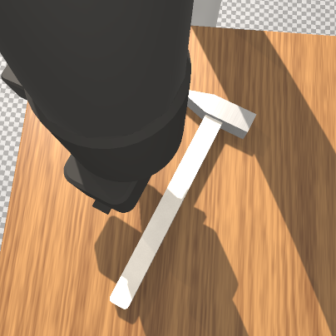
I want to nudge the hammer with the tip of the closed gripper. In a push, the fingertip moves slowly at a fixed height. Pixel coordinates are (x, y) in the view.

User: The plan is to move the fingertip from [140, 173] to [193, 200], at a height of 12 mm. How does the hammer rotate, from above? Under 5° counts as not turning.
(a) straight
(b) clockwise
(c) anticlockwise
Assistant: c
